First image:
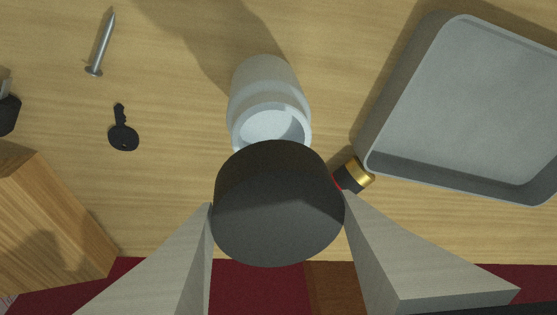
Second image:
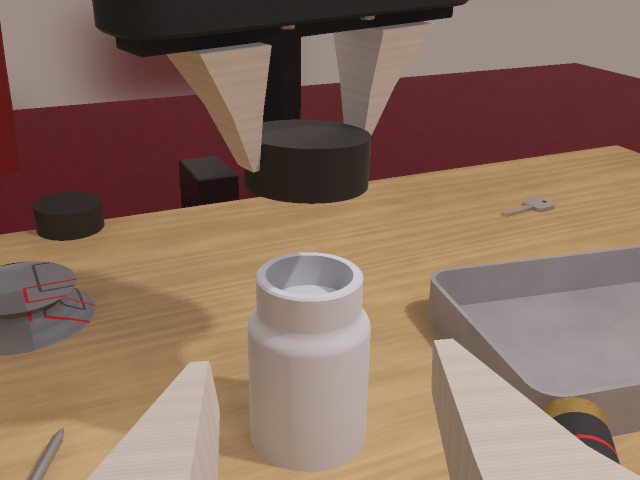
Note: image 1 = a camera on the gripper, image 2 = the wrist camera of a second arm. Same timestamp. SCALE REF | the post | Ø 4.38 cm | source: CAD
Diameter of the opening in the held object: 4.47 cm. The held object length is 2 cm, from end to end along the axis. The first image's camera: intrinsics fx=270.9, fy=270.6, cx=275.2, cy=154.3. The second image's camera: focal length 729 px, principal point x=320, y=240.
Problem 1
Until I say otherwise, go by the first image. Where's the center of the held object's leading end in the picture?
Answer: x=273, y=189
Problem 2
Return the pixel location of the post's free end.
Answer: x=271, y=140
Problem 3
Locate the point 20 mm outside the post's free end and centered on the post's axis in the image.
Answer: x=274, y=162
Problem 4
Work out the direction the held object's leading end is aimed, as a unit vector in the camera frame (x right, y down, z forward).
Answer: [-0.13, -0.53, 0.84]
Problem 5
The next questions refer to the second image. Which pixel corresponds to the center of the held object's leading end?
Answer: x=305, y=184
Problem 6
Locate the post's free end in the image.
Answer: x=309, y=273
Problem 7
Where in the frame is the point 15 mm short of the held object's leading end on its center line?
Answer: x=306, y=145
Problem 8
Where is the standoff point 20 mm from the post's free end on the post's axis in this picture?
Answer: x=310, y=228
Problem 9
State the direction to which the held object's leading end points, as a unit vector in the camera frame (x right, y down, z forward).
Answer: [-0.04, 0.93, 0.36]
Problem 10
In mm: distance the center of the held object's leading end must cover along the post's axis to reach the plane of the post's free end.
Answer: 39 mm
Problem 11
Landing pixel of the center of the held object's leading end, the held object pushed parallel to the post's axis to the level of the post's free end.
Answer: x=305, y=275
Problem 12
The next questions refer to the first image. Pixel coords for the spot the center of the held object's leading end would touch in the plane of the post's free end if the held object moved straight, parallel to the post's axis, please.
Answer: x=267, y=141
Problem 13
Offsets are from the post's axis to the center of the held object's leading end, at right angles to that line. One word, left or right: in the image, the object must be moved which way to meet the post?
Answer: right
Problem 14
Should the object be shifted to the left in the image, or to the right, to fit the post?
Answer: It should be shifted to the right.
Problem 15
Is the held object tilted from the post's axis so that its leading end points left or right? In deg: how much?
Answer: Left, 2.6°
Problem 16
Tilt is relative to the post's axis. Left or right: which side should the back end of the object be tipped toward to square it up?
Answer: Left
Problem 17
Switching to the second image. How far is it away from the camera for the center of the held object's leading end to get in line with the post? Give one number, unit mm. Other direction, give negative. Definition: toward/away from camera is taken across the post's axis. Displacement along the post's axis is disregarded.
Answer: 1
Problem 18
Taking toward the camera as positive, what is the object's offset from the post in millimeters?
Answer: 1 mm
